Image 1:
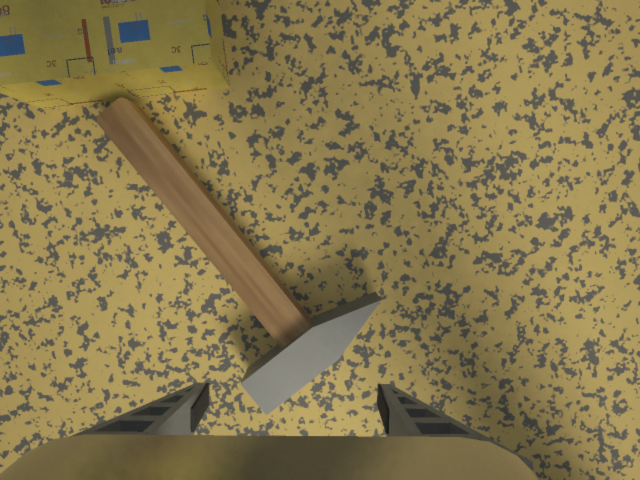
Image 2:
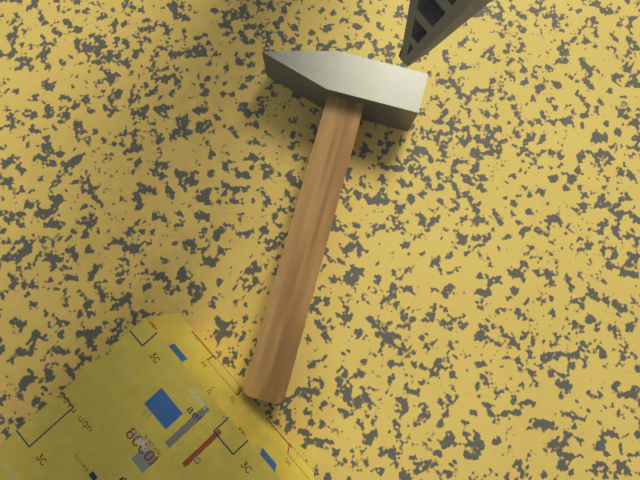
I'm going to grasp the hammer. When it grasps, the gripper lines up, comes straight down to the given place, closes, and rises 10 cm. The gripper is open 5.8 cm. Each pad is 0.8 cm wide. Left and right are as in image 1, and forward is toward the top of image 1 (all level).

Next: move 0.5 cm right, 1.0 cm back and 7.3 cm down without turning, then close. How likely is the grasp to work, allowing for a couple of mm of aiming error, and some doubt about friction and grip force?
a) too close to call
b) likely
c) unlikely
a
